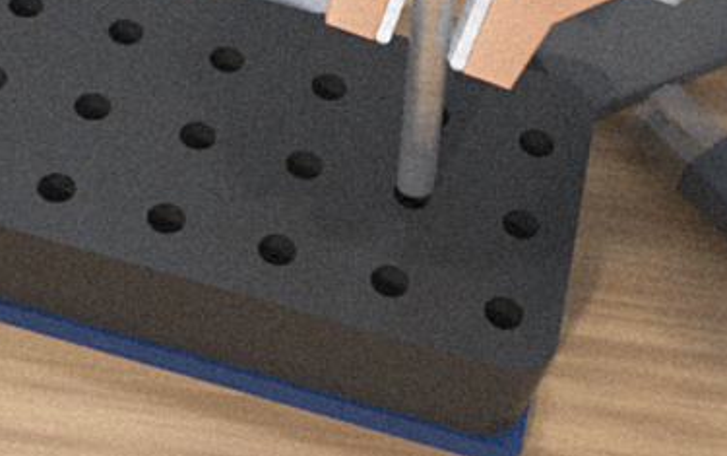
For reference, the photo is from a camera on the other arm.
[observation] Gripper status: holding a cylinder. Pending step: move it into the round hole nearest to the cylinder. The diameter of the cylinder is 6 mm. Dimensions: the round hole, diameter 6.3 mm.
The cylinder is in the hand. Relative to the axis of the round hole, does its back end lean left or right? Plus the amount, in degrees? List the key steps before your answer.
Tip at [415, 185]
30 mm back along its center line: [429, 42]
If it were straight, that would be at [458, 56]
The difference has a component of 31.9 px left
At about 6.88 px/mm, that's 31.9 / 6.88 = 4.6 mm
Its back end leans asin(4.6 / 30) = 9° that way, so its tip points right
Answer: 9 deg left

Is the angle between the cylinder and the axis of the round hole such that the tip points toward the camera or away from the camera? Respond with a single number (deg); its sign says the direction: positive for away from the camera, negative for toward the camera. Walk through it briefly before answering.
Tip at [415, 185]
30 mm back along its center line: [429, 42]
If it were straight, that would be at [458, 56]
The difference has a component of 6.4 px away from the camera
At about 4.85 px/mm, that's 6.4 / 4.85 = 1.3 mm
Its back end leans asin(1.3 / 30) = 2° that way, so its tip points toward the camera
Answer: -2
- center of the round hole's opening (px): [411, 194]
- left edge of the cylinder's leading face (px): [400, 182]
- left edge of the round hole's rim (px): [393, 188]
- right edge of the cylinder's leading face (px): [430, 188]
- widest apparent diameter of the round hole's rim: 38 px
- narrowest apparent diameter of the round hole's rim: 29 px
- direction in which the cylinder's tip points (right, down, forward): [0.04, 0.63, 0.77]
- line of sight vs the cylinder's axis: 44 deg
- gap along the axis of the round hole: 2.4 mm
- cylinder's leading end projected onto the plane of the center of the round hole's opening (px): [412, 194]
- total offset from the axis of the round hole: 0.1 mm
